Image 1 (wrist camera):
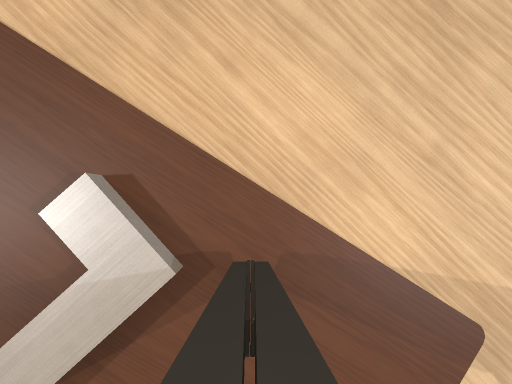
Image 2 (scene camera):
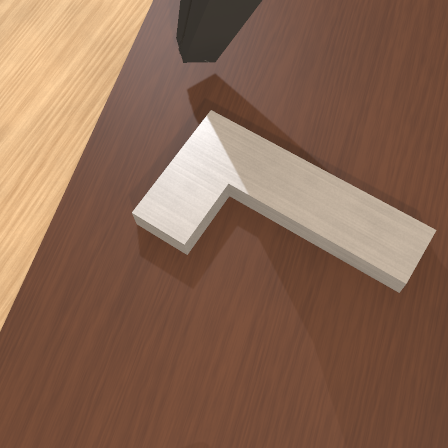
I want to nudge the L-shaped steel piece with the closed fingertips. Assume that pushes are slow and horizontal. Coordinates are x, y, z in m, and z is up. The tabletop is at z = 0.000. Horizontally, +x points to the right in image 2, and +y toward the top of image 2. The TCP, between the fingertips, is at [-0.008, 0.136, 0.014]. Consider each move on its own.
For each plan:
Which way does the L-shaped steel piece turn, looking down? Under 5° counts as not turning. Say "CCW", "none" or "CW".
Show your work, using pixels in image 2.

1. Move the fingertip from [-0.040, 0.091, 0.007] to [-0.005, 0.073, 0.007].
Center of mass: [273, 198]
Path: [129, 135] to [198, 166]
Looking along the push, its line passes 0.001 m right of the center of mass.
That leaves almost no lever to turn it.
Answer: none

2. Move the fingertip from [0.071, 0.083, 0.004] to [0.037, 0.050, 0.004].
Center of mass: [273, 198]
Path: [353, 147] to [288, 210]
Looking along the push, its line passes 0.008 m left of the center of mass.
Pushing on the left turns it clockwise.
Answer: CW
